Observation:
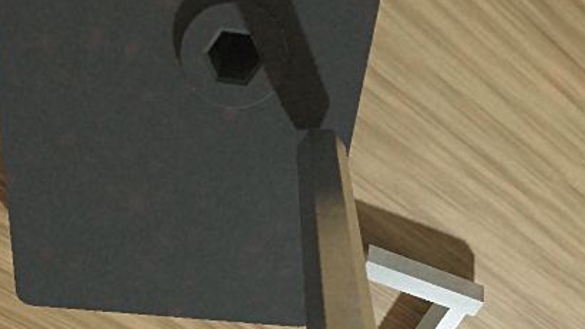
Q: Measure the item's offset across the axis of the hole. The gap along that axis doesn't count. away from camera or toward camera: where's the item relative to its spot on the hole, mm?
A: away from camera, 16.7 mm
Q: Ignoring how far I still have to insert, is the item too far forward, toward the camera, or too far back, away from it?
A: It's too far back.
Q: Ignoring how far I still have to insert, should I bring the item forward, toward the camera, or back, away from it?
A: I should bring it forward.
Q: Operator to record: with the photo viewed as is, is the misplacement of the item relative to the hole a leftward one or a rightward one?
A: Rightward
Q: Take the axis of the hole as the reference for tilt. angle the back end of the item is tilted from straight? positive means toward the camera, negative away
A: -7°
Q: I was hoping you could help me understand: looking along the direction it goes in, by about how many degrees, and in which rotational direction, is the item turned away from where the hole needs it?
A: 8° counterclockwise
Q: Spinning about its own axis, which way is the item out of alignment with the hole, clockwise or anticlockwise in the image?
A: It's out anticlockwise.
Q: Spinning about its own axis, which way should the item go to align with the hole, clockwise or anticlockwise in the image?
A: It should go clockwise.
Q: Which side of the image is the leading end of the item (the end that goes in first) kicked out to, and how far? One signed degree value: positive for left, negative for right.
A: -2°
